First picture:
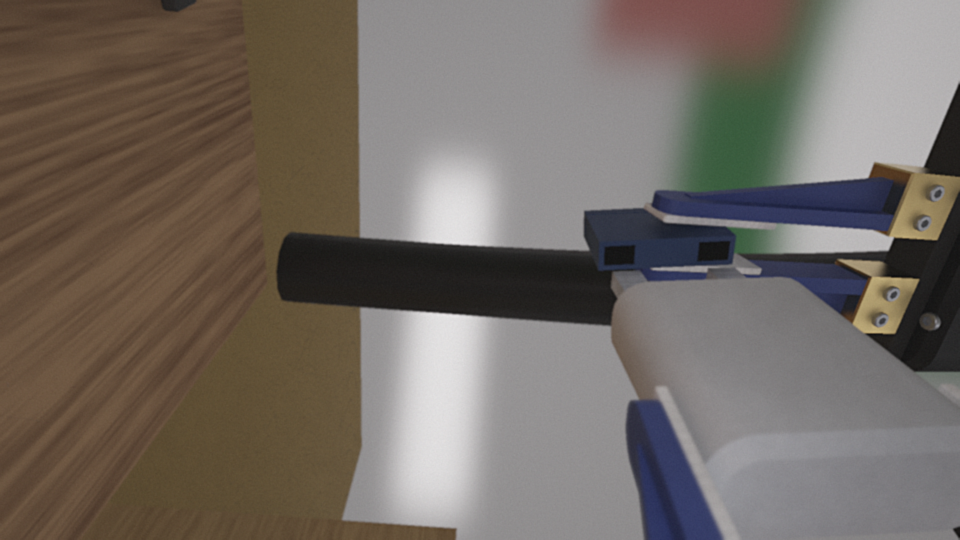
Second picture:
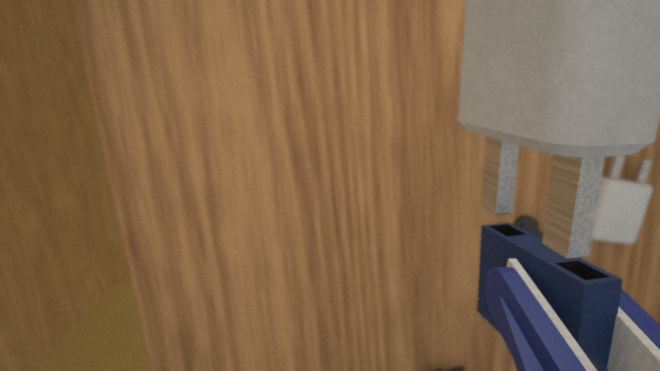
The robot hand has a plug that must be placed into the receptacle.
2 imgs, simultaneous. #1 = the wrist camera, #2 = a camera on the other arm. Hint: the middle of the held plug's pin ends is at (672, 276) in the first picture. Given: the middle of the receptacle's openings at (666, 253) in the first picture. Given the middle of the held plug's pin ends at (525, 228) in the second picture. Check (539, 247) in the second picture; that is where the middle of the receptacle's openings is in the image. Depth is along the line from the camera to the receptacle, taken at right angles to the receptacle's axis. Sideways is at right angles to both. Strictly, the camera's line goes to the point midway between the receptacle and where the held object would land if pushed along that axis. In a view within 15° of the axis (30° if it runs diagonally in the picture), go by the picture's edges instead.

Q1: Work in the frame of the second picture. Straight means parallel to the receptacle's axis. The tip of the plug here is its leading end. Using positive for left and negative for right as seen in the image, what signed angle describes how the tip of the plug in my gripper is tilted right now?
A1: 2°

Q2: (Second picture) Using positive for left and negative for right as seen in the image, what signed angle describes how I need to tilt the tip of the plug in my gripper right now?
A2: -2°

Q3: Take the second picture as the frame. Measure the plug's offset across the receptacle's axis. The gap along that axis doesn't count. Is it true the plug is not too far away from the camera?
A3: Yes

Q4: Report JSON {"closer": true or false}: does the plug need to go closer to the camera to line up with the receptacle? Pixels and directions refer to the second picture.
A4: {"closer": false}

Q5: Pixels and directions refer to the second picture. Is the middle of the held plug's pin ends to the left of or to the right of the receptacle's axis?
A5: Left

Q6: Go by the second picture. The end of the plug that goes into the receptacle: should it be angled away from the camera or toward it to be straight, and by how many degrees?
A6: Toward the camera, 2°

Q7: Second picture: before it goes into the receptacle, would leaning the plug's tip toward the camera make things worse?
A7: no

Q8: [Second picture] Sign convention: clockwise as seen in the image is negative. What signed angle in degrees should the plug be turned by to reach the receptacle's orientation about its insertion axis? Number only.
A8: 2

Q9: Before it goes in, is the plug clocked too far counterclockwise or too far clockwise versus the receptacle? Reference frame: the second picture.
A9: clockwise
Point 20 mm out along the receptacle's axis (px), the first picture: (694, 290)
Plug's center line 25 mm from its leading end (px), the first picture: (717, 330)
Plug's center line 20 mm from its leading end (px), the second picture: (536, 130)
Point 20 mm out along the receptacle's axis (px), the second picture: (547, 152)
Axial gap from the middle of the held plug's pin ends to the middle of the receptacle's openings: 5 mm
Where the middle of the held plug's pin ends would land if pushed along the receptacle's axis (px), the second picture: (523, 249)
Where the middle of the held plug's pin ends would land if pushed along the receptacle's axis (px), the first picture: (666, 268)

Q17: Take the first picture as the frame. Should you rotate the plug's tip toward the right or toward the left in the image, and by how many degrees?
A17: Toward the right, 3°

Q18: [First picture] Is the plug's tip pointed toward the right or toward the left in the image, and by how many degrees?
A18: Toward the left, 3°
